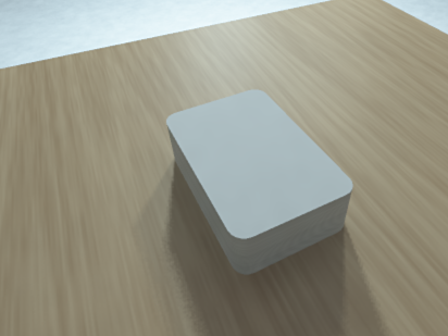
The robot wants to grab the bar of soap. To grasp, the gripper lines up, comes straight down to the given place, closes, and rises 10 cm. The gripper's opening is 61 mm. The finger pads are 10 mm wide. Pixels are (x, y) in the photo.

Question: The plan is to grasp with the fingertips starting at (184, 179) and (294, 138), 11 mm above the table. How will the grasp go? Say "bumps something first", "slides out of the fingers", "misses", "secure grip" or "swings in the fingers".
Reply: secure grip
